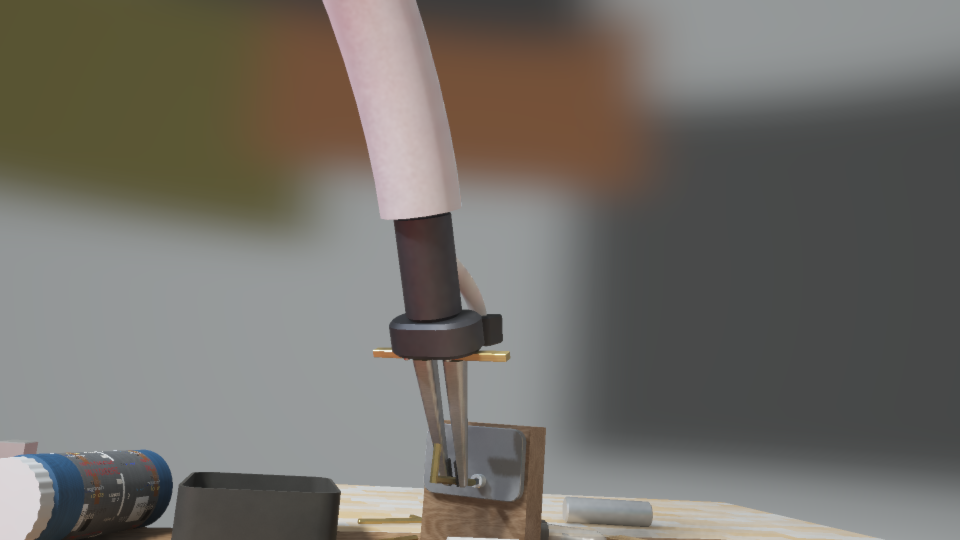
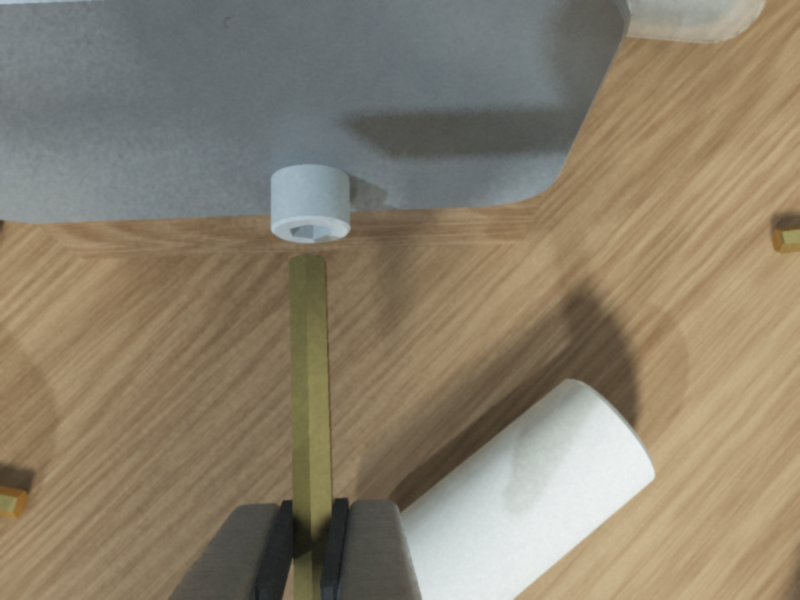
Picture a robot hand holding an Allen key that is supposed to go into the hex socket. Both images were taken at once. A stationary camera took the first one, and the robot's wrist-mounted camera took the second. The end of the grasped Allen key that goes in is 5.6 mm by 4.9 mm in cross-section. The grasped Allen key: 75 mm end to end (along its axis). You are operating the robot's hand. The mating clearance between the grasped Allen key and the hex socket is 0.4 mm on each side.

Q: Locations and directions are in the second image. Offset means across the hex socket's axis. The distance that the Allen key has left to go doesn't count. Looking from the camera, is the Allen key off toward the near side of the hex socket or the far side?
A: Far side

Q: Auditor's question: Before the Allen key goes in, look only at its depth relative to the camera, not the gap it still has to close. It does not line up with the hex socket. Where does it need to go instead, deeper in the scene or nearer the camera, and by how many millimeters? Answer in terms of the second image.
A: Nearer the camera, 1.0 mm

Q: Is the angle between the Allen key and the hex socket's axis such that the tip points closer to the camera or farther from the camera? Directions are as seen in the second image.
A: Farther

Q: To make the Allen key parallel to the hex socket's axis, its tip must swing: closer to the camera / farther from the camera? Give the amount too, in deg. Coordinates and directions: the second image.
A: 5.0 deg closer

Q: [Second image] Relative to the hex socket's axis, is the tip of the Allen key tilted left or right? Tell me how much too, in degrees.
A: 0.6 deg left
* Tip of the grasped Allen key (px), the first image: [473, 482]
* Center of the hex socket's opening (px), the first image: [476, 481]
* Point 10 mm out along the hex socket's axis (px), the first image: [470, 481]
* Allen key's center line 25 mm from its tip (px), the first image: [460, 481]
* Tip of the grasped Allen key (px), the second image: [307, 259]
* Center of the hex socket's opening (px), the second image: [310, 231]
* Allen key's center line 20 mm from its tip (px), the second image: [311, 400]
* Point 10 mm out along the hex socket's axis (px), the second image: [311, 301]
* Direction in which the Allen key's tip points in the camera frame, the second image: [-0.06, -0.95, 0.32]
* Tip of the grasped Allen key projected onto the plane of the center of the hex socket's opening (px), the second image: [307, 234]
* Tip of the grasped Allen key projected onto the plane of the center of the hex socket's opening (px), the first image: [475, 482]
